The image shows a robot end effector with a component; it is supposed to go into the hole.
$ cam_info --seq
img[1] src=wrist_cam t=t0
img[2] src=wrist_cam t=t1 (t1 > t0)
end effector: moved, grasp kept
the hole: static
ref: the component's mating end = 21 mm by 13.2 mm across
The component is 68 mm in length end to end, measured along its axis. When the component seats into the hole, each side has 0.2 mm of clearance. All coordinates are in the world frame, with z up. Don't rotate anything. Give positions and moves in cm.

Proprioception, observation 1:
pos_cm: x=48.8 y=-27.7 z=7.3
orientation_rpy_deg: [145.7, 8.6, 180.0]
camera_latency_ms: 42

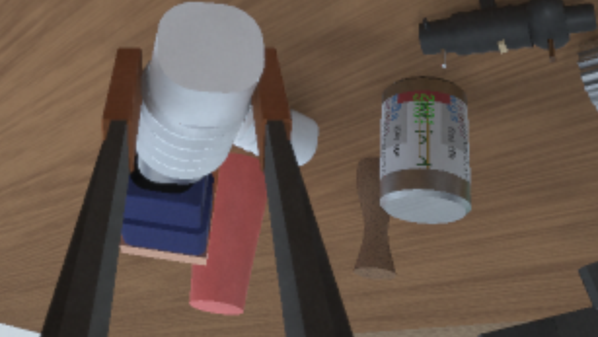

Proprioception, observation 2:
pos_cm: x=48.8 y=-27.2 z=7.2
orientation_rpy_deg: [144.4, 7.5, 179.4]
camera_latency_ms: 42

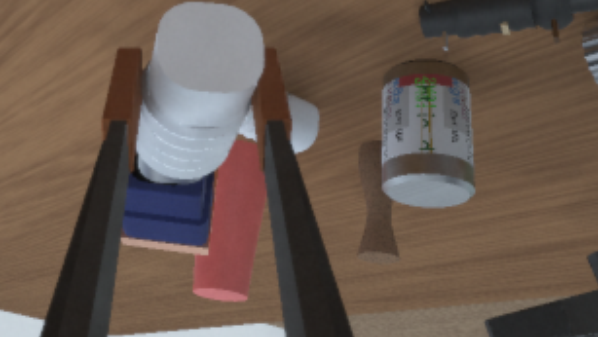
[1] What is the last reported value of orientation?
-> [144.4, 7.5, 179.4]
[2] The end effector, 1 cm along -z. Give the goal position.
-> x=48.8 y=-27.2 z=6.2
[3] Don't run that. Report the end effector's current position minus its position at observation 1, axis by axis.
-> x=0.0 y=0.5 z=-0.1
